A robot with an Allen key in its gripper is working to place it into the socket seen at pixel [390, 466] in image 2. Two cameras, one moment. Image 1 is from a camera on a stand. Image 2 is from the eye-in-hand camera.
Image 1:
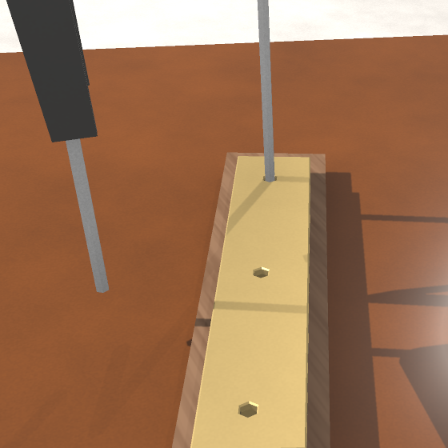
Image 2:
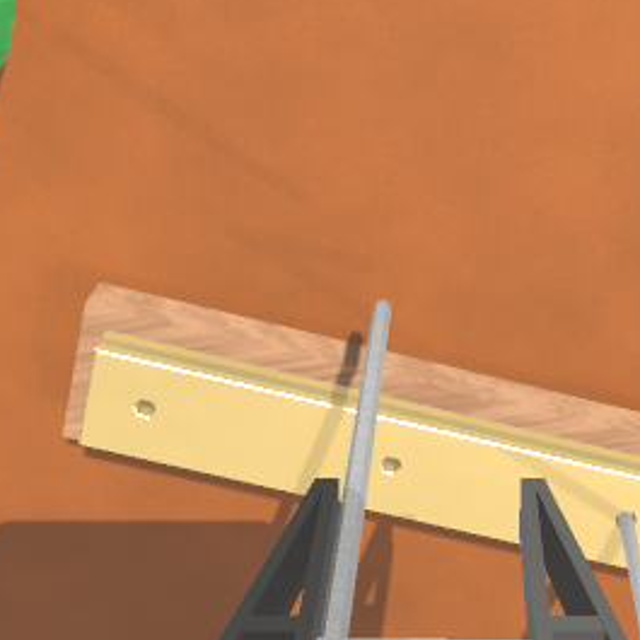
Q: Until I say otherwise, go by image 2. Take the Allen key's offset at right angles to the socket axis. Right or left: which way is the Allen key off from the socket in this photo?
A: It's off to the left.

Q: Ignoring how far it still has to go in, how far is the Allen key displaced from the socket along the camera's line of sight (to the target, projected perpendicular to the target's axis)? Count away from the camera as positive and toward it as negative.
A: -42.0 mm
